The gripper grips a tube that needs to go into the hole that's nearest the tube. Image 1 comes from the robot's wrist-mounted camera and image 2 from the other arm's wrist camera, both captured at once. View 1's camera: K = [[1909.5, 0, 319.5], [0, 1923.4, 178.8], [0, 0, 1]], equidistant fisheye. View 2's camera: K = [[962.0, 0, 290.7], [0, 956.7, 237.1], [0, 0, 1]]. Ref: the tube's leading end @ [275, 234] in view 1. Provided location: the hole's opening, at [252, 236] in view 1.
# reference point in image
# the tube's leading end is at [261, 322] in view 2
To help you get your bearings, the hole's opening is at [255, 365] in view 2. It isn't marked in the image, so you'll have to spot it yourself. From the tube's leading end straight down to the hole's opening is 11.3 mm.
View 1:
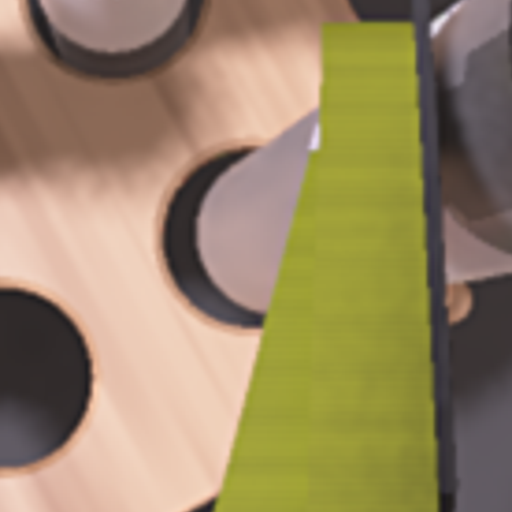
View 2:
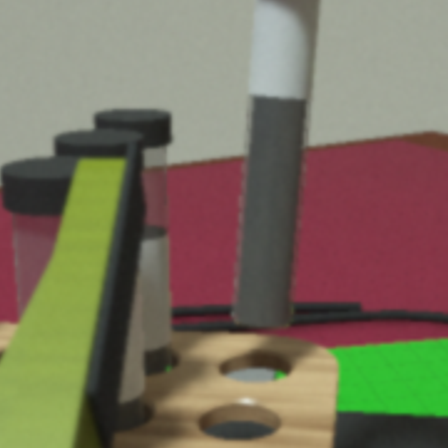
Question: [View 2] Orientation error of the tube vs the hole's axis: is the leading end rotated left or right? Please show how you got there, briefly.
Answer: Leading end at [261, 322]
50 mm back along its center line: [278, 122]
If it were straight, that would be at [262, 123]
The difference has a component of 15.5 px right
At about 4.23 px/mm, that's 15.5 / 4.23 = 3.7 mm
Its top leans asin(3.7 / 50) = 4° that way, so its leading end points left
Answer: Left

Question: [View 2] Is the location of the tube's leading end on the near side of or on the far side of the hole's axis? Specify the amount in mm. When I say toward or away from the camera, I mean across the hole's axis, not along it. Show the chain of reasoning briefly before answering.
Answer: Leading end at [261, 322], hole at [255, 365]
Gap along the axis ≈ 11.3 mm
Pushed straight in, it lands at [261, 363]
Its miss has a component of 1.6 px to the far side
Scale that way ≈ 1.63 px/mm
Offset = 1.6 / 1.63 = 1.0 mm
Answer: Far side, 1.0 mm

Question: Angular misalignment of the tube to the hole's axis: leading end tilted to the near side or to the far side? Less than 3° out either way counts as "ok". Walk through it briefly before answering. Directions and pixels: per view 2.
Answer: If it were straight, the tube would be seen about 68° from end-on
It's seen about 74° from end-on
Its top leans 74 - 68 = 6° to the far side, so its leading end points to the near side
Answer: Near side

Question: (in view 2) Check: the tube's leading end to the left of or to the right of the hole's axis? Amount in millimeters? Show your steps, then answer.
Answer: Leading end at [261, 322], hole at [255, 365]
Gap along the axis ≈ 11.3 mm
Pushed straight in, it lands at [261, 363]
Its miss has a component of 6.1 px right
Scale that way ≈ 3.97 px/mm
Offset = 6.1 / 3.97 = 1.5 mm
Answer: Right, 1.5 mm

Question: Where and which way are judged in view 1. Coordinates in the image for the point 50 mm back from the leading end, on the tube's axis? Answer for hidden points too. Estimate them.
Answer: [397, 182]

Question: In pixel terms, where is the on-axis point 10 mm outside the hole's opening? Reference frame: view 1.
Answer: [256, 228]

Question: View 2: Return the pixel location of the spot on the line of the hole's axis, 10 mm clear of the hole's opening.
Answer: [255, 328]

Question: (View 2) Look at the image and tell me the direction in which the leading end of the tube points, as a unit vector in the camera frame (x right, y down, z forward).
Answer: [-0.08, 0.98, 0.19]

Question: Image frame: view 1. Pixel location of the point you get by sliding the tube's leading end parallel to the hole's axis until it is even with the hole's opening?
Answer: [269, 243]
